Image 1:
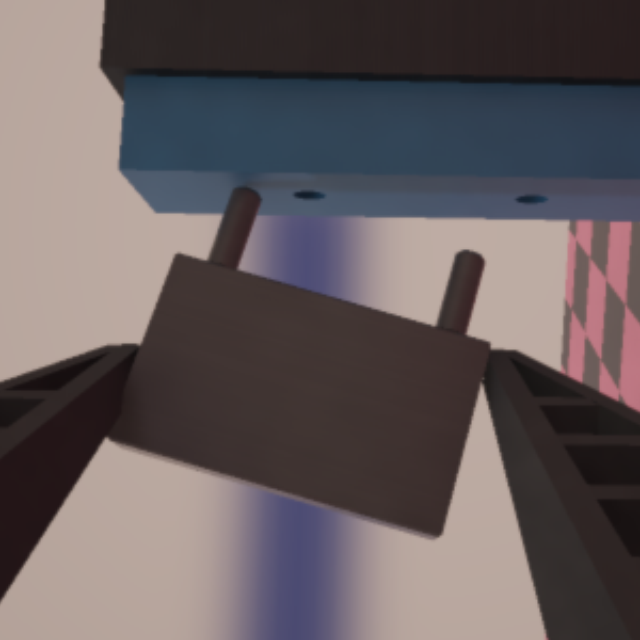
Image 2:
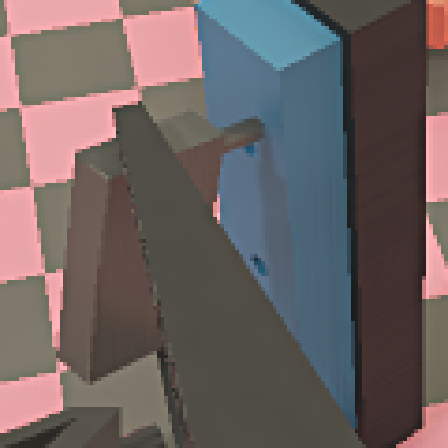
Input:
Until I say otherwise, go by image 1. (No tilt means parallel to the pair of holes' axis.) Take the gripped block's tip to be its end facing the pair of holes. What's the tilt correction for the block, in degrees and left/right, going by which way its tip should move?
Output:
15° left

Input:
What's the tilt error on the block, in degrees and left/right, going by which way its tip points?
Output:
15° right

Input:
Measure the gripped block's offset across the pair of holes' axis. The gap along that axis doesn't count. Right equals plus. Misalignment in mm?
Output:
-8.5 mm

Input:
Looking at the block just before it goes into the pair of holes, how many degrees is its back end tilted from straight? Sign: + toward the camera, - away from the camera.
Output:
+7°

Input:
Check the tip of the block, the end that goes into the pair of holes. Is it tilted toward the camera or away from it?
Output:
Away from it

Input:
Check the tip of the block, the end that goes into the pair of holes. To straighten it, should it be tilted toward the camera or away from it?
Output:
Toward the camera

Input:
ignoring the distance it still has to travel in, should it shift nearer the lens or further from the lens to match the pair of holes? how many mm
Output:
further from the lens, 5.2 mm
